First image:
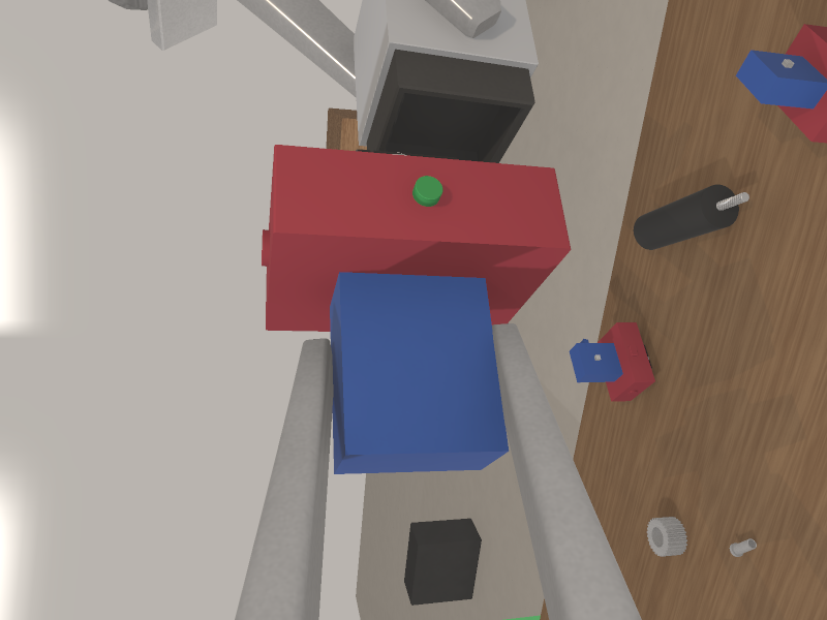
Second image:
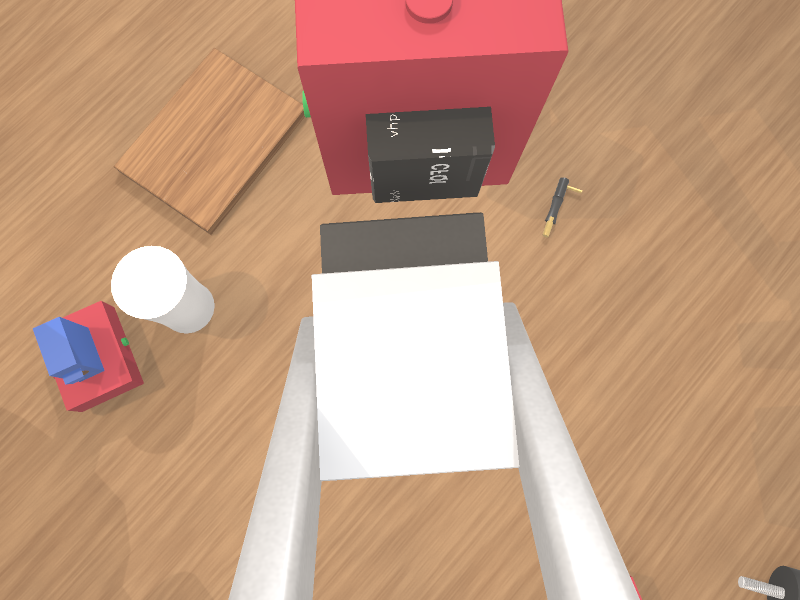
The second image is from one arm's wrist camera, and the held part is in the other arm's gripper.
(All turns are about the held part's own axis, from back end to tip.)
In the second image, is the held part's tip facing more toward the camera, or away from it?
toward
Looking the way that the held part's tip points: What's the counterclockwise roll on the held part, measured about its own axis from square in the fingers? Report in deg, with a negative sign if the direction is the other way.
-15
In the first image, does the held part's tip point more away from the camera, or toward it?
away
